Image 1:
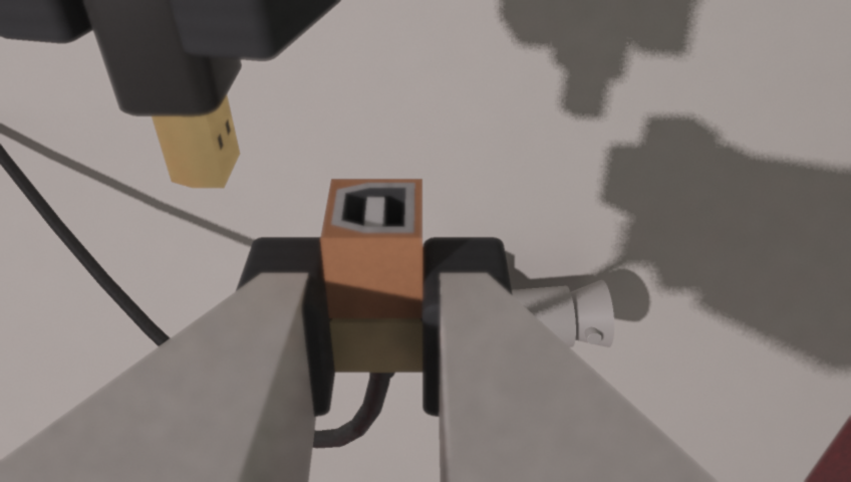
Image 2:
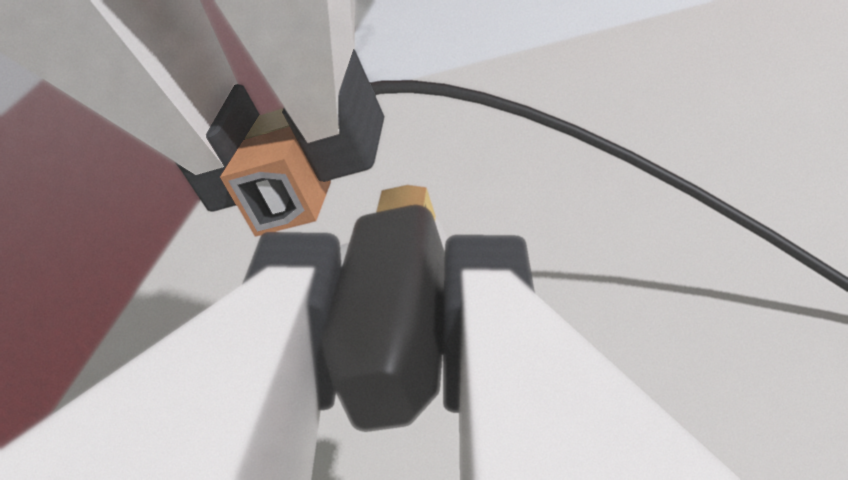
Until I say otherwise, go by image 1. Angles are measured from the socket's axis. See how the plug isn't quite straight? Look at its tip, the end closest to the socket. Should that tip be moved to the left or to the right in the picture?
Left
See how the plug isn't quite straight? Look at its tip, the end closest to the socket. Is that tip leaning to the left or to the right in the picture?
Right
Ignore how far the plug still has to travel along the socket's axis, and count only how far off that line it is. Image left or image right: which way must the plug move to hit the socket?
Image right
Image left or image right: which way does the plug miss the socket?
Image left
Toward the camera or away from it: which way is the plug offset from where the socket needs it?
Away
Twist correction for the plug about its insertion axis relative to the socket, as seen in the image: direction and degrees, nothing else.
counterclockwise 3.4°
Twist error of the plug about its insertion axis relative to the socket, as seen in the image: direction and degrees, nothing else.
clockwise 3.4°
